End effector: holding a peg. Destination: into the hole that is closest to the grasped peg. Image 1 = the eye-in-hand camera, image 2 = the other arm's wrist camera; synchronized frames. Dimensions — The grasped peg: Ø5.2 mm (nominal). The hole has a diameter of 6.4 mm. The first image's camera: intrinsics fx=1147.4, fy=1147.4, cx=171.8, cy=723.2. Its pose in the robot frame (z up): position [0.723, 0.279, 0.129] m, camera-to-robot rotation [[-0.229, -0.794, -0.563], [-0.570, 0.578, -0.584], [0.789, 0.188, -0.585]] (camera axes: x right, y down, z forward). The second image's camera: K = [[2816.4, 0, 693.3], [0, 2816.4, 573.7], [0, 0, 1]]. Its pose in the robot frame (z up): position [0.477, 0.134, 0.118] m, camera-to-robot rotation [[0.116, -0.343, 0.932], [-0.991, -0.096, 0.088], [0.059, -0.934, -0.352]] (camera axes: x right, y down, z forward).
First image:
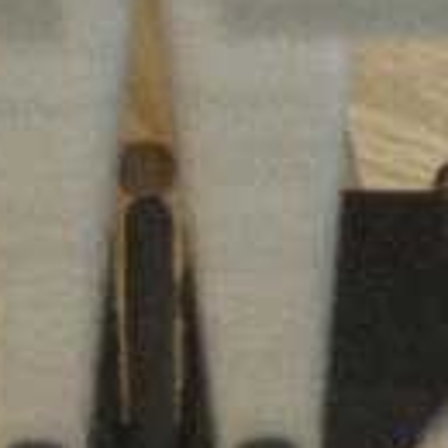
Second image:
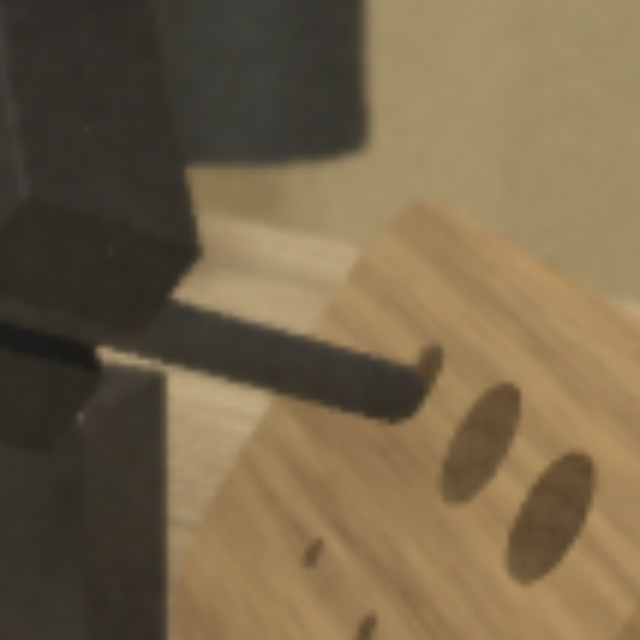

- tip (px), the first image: [148, 202]
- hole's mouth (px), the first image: [144, 172]
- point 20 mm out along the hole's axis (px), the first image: [155, 302]
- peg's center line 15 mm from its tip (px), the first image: [150, 328]
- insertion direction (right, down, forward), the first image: [-0.06, -0.85, 0.52]
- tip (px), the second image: [417, 399]
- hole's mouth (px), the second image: [419, 379]
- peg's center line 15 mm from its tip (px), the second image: [267, 358]
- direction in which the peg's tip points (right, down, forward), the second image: [0.75, 0.18, 0.64]
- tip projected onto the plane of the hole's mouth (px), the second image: [421, 401]
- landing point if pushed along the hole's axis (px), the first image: [148, 200]

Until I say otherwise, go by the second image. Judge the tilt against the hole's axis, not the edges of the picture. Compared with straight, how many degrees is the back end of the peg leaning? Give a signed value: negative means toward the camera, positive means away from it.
-12°

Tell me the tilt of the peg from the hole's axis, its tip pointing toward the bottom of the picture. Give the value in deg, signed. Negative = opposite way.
-11

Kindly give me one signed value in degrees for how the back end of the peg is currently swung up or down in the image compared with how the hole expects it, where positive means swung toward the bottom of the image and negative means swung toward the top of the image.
+11°

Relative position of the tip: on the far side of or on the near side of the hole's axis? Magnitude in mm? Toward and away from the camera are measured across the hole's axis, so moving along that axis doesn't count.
near side, 2.7 mm

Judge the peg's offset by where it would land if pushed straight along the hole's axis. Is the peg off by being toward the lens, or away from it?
Toward the lens, 2.7 mm.

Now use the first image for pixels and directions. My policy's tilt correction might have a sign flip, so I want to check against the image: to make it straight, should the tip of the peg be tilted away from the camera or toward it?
The tip should be tilted away from the camera.
